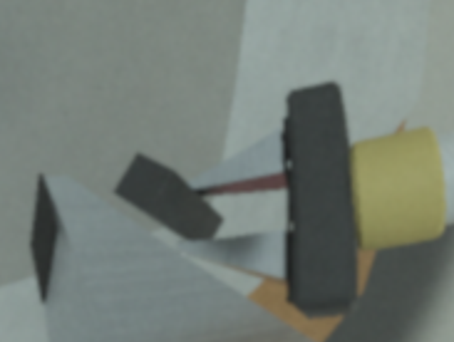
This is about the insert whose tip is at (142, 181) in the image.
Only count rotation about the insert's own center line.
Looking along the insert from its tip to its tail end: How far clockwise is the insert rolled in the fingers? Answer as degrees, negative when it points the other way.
31.2
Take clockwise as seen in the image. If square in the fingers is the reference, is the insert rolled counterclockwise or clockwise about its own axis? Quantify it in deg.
clockwise, 31.2°
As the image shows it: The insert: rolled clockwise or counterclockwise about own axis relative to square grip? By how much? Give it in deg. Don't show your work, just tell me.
clockwise, 31.2°
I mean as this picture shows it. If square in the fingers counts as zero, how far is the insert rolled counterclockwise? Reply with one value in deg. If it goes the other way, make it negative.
-31.2
